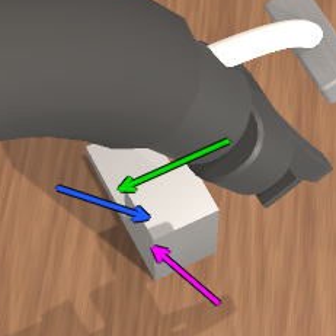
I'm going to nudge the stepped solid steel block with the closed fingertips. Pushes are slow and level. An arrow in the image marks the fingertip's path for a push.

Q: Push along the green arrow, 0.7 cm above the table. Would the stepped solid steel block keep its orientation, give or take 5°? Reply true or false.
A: false

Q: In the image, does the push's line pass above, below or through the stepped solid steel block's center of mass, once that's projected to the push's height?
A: Above it

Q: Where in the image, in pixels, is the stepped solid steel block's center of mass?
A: (163, 209)

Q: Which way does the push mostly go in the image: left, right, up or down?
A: left

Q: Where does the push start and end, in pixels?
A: From (227, 141) to (121, 188)
